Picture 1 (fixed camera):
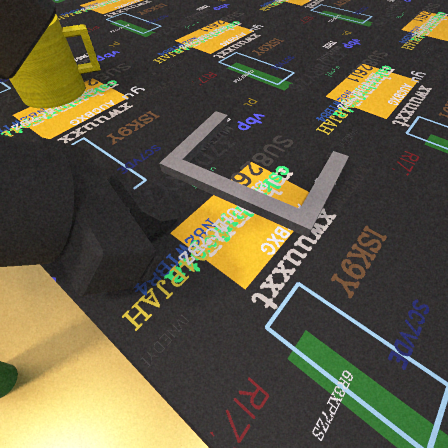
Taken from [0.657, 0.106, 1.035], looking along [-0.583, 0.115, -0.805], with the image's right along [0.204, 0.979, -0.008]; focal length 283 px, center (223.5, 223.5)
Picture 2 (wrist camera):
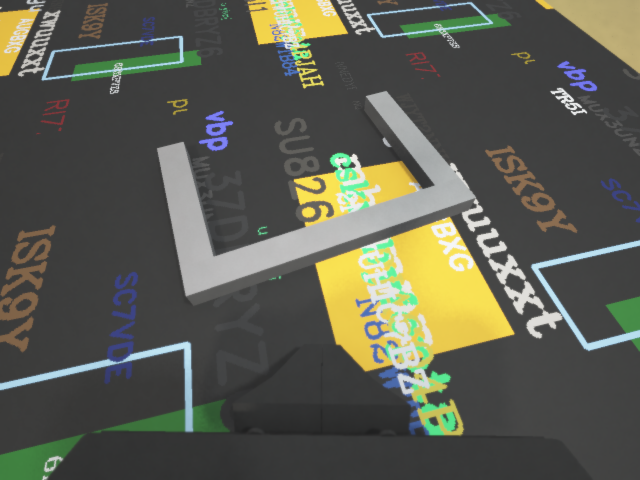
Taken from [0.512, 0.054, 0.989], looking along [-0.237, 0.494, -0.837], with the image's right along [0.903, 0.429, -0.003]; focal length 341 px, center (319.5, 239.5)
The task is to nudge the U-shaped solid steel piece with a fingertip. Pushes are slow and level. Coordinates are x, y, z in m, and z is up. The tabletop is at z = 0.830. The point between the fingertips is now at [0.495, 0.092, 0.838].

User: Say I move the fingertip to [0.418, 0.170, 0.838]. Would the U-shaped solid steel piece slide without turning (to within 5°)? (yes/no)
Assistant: no

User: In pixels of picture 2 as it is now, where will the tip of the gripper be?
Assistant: [262, 175]

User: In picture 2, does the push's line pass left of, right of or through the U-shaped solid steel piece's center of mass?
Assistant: Left of it
